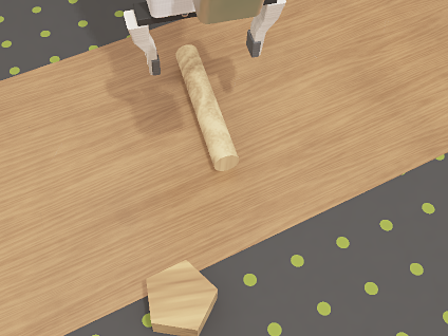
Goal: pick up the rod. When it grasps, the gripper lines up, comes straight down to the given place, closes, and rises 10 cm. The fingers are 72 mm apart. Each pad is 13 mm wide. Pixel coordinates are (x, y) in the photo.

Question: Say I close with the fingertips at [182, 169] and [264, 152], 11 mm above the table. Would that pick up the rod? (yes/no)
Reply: yes
